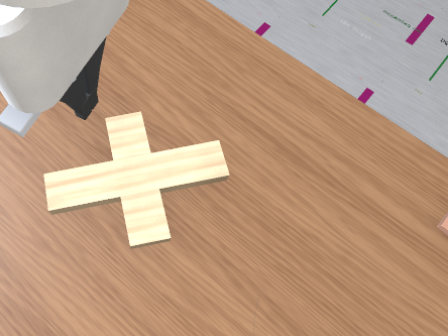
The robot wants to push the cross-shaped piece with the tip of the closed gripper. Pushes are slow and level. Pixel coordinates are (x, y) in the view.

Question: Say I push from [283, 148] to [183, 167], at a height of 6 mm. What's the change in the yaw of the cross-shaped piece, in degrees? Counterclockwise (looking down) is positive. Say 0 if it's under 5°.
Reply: 0
